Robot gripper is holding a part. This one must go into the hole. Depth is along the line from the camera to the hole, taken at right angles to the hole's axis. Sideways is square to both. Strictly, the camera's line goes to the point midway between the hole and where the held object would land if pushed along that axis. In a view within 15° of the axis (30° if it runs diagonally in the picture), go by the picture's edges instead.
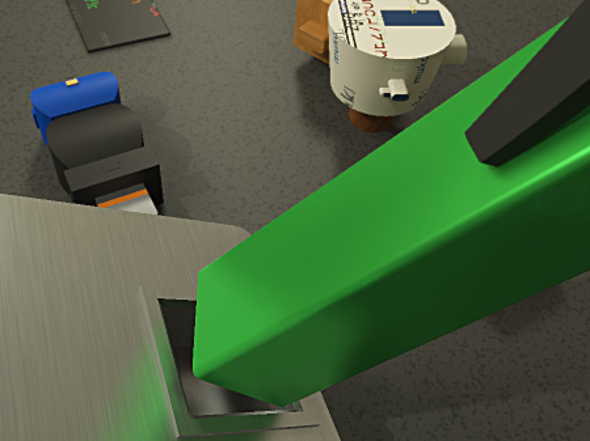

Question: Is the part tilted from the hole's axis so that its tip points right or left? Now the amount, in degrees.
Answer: 14 degrees left
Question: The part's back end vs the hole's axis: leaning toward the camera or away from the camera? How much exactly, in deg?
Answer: 2 degrees toward
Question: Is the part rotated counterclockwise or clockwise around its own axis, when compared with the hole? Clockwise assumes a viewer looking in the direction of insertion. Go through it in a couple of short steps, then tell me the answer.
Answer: Across its tip, its midline runs from (242, 393) to (243, 287)
Matched to the hole, that would run from (253, 395) to (232, 283)
So it's rolled about 14° clockwise
Answer: clockwise
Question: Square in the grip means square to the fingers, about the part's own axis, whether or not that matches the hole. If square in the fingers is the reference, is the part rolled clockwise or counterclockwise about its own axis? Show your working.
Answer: Across its tip, its midline runs from (242, 393) to (243, 287)
Square in the fingers, that would run from (254, 395) to (232, 283)
So it's rolled about 15° clockwise
Answer: clockwise
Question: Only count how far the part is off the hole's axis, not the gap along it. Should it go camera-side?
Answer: Yes.
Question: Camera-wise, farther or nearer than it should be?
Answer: Farther
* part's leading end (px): (242, 337)
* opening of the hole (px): (230, 354)
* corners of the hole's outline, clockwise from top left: (163, 303), (259, 307), (297, 406), (193, 412)
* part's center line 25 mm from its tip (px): (311, 298)
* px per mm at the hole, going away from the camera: 2.8
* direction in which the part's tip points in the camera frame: [-0.67, 0.48, 0.56]
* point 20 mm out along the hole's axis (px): (270, 309)
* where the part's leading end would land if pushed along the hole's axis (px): (232, 348)
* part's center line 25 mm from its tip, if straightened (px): (294, 277)
